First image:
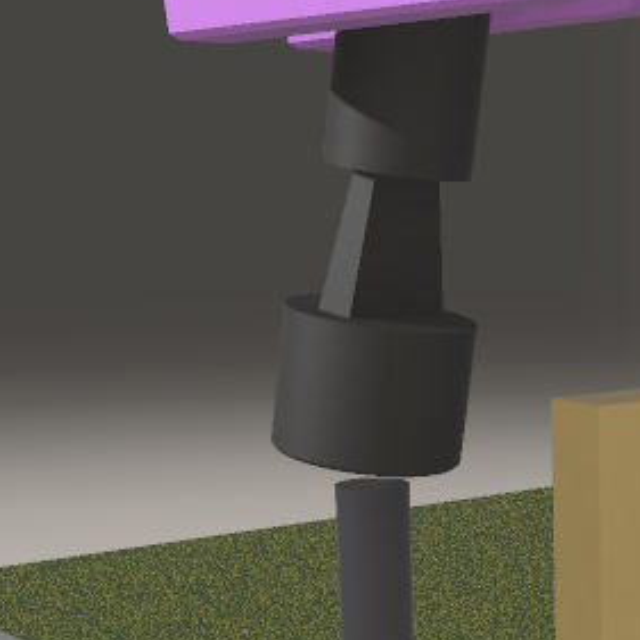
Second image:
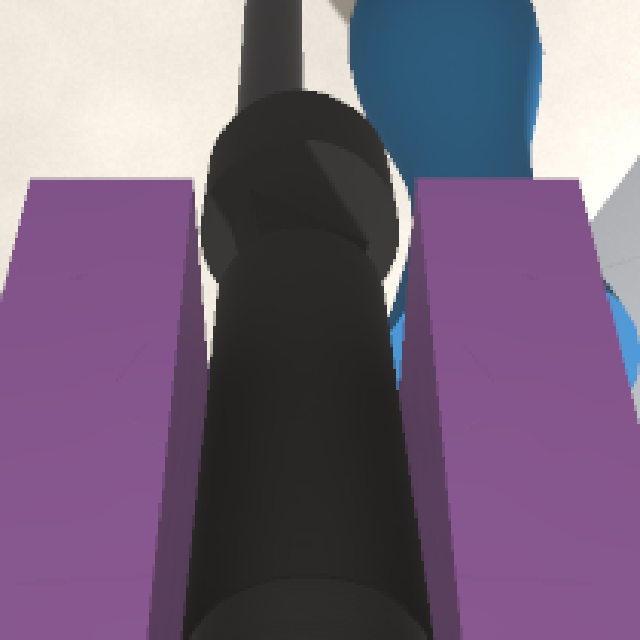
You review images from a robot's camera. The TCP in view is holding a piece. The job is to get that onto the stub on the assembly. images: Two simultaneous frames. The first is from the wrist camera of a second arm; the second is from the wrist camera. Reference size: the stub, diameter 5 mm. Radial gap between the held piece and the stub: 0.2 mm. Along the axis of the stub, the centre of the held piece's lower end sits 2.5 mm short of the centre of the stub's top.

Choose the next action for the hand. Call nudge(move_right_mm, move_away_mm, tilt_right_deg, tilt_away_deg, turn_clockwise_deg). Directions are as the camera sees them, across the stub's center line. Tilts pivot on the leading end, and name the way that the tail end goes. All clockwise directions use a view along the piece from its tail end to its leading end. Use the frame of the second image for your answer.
nudge(-2.2, 0.7, 0, 9, 0)
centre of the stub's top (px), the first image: [372, 483]
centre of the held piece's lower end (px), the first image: [366, 453]
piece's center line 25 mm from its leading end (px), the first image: [408, 74]
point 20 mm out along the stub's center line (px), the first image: [361, 186]
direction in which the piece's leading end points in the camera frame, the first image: [-0.15, 0.96, 0.25]
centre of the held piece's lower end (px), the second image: [298, 178]
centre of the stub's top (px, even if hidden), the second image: [267, 167]
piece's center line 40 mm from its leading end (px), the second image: [305, 535]
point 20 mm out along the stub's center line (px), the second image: [261, 341]
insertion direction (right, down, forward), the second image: [0.00, -0.67, 0.74]
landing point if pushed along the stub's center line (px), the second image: [298, 160]
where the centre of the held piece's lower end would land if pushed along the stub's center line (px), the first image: [367, 489]
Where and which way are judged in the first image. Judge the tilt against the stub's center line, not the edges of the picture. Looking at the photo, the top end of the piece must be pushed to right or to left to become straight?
left
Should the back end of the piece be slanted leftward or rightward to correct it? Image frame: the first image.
It should be slanted leftward.
